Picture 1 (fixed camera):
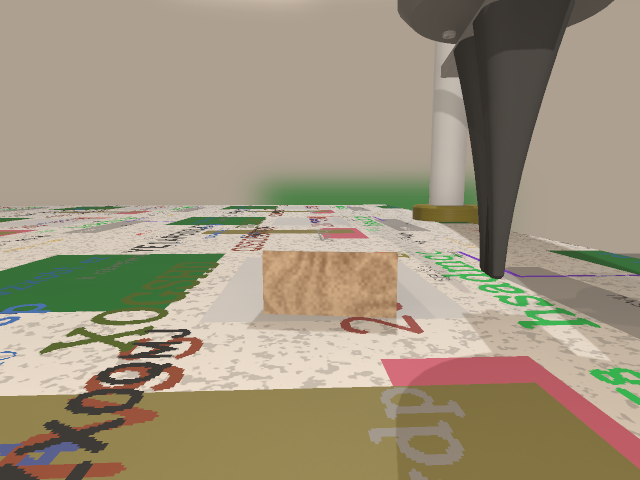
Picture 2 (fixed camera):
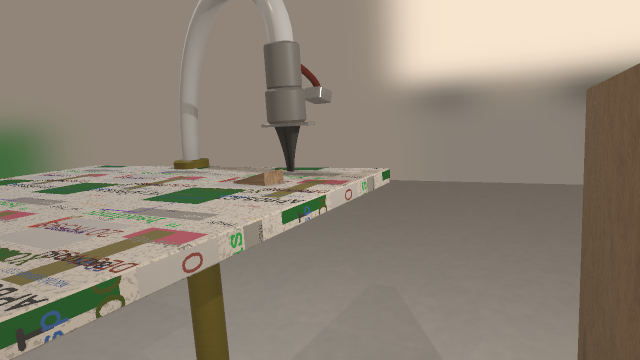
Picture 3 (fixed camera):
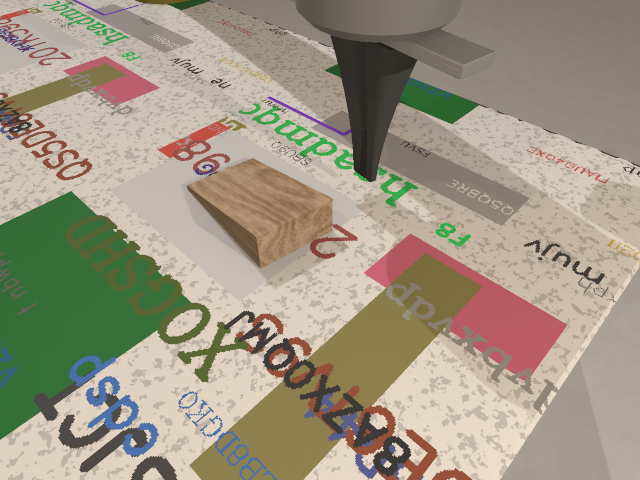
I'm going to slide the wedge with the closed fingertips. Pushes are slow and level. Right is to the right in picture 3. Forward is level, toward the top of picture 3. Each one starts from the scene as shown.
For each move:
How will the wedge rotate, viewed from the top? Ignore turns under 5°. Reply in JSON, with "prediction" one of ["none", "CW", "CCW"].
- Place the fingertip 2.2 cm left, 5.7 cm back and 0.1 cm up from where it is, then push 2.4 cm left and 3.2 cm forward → {"prediction": "CCW"}
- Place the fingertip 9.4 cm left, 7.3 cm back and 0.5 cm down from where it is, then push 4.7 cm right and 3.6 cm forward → {"prediction": "CCW"}
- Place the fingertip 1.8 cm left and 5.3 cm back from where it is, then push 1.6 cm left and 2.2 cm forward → {"prediction": "CCW"}
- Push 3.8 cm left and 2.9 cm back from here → {"prediction": "CW"}
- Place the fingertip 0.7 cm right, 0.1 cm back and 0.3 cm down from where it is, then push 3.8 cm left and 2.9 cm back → {"prediction": "CW"}
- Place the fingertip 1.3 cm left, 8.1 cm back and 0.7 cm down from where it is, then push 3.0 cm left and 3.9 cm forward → {"prediction": "none"}
